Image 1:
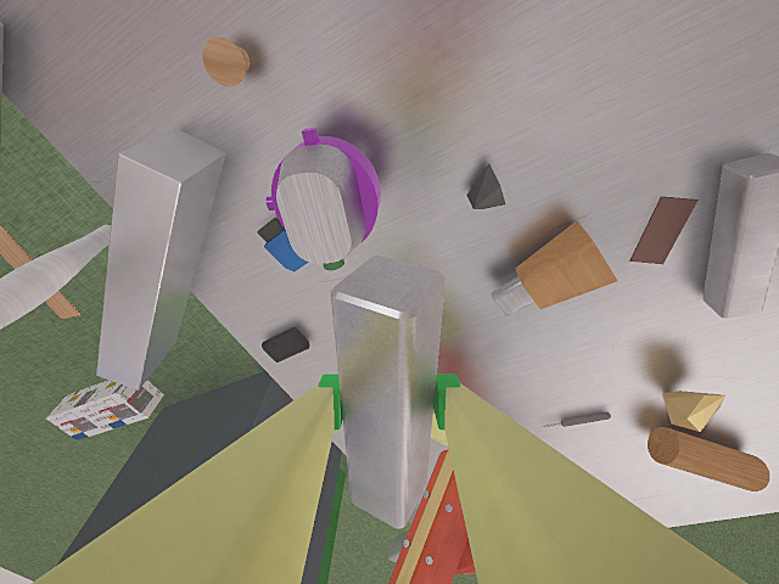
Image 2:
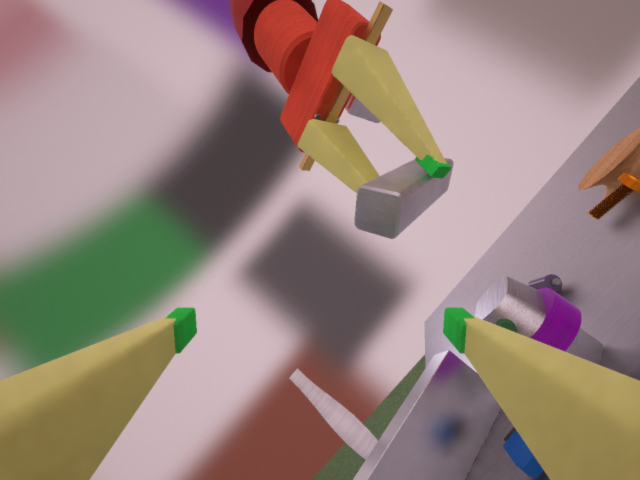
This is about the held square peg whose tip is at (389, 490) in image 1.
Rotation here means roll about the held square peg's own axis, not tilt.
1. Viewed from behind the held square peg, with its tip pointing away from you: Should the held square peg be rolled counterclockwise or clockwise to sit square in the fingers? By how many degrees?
counterclockwise, 29°
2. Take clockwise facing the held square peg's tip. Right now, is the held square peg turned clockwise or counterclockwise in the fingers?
counterclockwise
